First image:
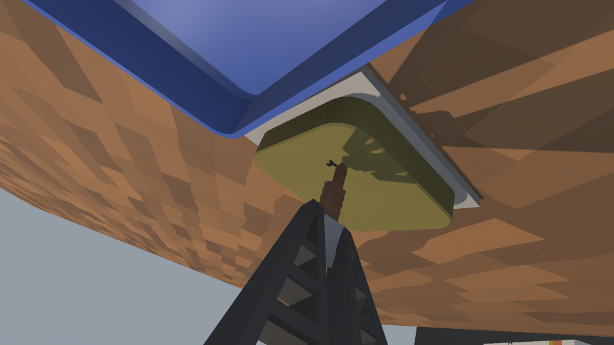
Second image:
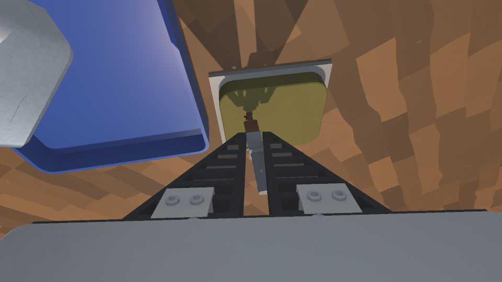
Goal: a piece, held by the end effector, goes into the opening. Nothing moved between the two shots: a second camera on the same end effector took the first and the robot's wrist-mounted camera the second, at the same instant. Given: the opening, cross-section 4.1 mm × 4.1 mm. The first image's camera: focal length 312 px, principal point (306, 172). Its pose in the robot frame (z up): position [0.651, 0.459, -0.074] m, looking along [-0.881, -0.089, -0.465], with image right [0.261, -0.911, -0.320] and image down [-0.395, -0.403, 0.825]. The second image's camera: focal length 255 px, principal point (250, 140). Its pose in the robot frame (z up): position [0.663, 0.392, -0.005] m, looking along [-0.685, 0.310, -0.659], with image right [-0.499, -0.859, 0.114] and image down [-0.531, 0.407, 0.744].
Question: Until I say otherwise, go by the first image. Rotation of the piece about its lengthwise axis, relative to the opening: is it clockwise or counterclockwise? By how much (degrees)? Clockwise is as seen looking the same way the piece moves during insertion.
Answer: Can't tell exactly from this view: probably between 18.0 deg clockwise and 28.0 deg counterclockwise. A closer look or another angle would help.
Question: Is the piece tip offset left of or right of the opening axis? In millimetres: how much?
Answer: Right, 3.7 mm
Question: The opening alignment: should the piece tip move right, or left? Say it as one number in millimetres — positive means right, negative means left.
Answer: -3.7
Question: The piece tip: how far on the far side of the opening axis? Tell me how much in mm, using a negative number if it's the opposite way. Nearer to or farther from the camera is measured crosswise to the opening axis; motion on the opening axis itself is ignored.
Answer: -2.7
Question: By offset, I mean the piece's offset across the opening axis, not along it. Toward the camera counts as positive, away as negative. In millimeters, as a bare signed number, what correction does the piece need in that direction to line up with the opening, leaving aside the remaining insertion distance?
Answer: -2.7
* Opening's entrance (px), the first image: (331, 164)
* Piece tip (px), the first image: (341, 164)
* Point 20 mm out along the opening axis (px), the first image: (314, 212)
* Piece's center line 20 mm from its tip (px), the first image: (327, 214)
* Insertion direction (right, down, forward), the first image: [0.32, -0.83, 0.46]
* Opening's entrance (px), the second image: (247, 117)
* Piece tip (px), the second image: (248, 112)
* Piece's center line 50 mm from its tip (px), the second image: (261, 173)
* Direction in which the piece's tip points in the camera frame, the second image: [-0.15, -0.73, 0.67]
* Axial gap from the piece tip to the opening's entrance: 0.2 mm
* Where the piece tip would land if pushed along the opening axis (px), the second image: (248, 112)
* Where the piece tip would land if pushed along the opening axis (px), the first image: (341, 163)
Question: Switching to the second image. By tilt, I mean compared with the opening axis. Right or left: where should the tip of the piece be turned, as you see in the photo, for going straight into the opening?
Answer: right
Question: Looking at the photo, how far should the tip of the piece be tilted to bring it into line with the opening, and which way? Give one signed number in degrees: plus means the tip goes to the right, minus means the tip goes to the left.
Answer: 2.1°
